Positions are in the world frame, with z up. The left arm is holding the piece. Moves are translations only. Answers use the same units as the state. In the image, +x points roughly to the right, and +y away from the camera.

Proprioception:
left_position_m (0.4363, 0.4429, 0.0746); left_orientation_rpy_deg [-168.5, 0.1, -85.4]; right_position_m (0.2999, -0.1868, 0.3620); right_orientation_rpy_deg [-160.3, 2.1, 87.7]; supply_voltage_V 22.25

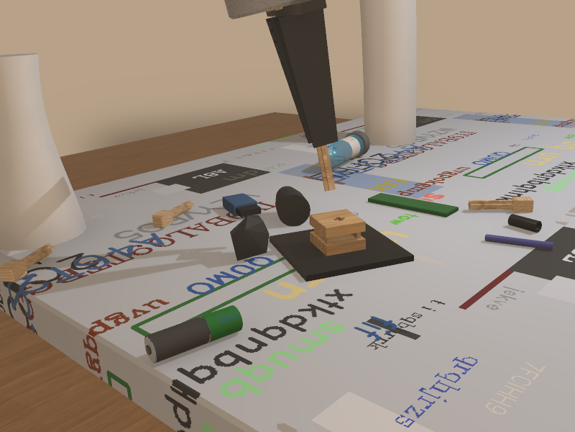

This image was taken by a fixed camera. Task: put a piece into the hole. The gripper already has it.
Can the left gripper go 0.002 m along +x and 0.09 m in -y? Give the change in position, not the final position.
(0.0020, -0.0900, 0.0000)
